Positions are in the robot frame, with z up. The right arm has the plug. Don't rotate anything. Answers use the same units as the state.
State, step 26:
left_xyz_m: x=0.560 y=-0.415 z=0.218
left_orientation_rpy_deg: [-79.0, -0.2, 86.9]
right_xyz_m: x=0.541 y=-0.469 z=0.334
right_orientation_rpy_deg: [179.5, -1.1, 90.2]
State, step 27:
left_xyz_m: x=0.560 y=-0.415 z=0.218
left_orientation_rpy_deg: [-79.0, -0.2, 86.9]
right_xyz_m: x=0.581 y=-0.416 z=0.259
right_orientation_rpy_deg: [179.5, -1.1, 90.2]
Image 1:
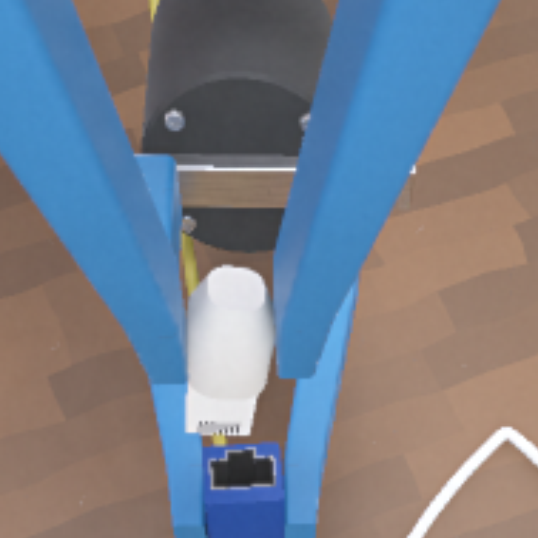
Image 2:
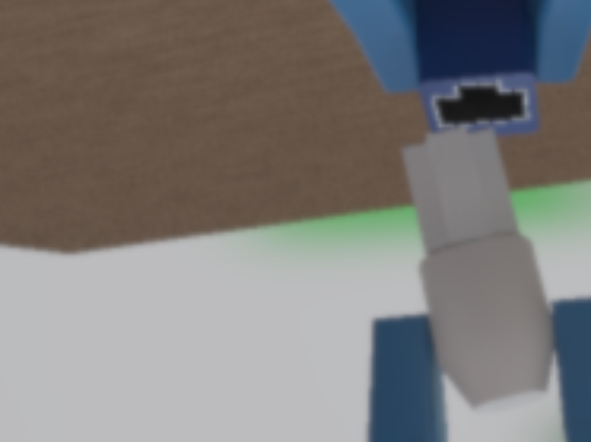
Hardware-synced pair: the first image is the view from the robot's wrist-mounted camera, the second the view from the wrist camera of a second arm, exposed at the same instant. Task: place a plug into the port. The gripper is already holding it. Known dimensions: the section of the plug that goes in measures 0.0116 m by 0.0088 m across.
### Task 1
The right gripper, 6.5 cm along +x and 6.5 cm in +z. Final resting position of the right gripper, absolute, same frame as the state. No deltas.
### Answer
x=0.646 y=-0.416 z=0.324
